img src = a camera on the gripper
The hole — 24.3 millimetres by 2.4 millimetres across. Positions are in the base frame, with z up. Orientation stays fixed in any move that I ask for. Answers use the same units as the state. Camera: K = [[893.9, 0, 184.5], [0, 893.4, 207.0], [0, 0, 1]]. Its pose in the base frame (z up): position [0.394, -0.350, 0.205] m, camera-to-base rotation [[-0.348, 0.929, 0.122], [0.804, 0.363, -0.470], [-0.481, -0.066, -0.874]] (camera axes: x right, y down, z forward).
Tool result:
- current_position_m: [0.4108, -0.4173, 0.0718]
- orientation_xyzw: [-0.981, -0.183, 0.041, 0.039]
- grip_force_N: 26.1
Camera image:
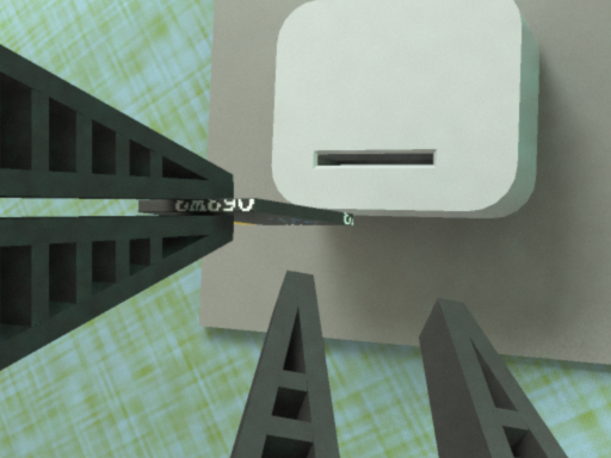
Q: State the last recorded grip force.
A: 26.1 N
